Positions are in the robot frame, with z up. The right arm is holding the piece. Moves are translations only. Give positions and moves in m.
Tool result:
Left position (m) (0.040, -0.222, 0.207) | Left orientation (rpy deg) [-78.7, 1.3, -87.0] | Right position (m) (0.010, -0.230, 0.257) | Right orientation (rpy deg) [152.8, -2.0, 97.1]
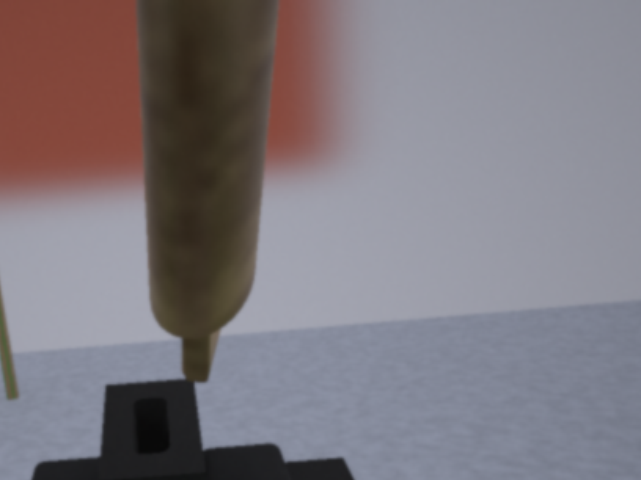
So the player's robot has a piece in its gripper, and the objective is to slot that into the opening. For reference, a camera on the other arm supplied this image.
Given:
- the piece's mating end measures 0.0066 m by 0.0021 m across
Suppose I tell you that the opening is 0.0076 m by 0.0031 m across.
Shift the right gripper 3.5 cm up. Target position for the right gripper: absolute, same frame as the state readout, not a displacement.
(0.010, -0.230, 0.292)
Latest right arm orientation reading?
[152.8, -2.0, 97.1]
